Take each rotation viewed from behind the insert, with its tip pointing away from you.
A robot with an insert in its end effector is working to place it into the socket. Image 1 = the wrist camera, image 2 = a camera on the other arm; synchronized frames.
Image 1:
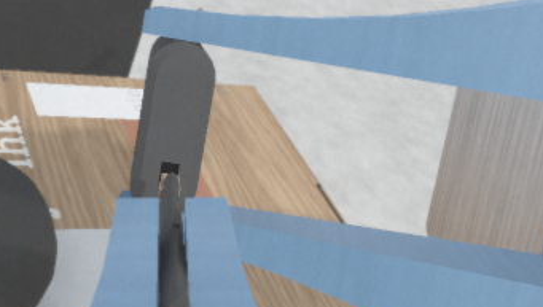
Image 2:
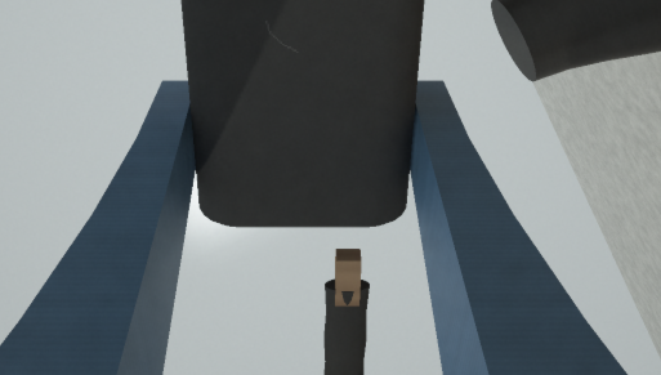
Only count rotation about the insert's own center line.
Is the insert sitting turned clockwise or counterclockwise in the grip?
Clockwise
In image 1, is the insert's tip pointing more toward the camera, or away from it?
Away
